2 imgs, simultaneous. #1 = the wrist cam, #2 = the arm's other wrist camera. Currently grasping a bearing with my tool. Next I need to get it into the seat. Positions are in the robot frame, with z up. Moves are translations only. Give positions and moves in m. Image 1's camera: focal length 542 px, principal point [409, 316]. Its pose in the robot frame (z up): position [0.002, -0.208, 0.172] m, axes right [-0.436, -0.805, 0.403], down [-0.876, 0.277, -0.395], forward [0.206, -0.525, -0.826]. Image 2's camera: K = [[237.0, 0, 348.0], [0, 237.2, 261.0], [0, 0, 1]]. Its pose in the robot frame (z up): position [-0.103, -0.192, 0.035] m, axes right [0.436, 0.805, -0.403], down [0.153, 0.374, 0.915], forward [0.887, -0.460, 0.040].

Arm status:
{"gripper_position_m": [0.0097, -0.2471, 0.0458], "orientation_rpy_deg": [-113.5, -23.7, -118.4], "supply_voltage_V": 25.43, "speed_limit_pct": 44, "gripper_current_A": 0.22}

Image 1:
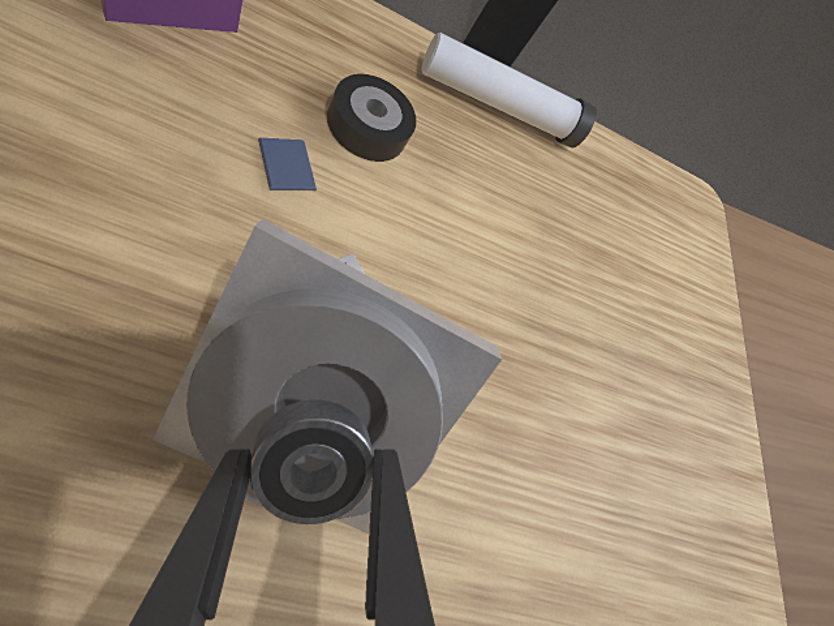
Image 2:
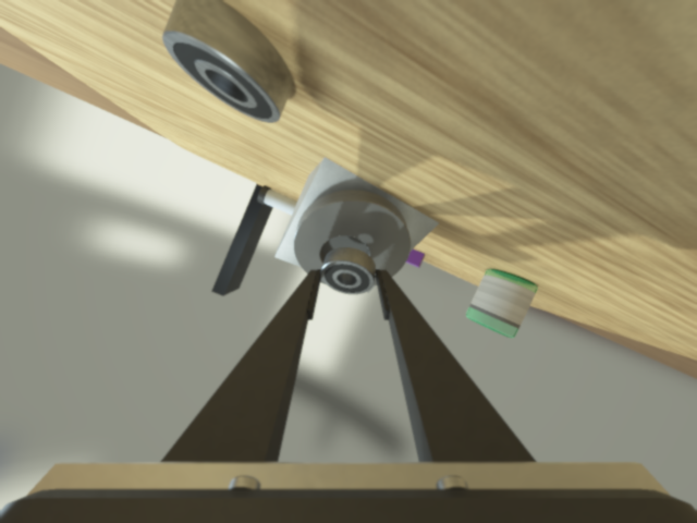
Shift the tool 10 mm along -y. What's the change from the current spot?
[0.0000, -0.0100, 0.0000]
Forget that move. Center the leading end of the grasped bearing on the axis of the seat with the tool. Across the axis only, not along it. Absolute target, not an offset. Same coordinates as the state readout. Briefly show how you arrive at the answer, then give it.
Now at [0.0097, -0.2471, 0.0458]
Move by [0.0010, -0.0027, 0.0035]
x: 0.0097 + 0.0010 = 0.0107
y: -0.2471 - 0.0027 = -0.2498
z: 0.0458 + 0.0035 = 0.0493
Final answer: [0.0107, -0.2498, 0.0493]
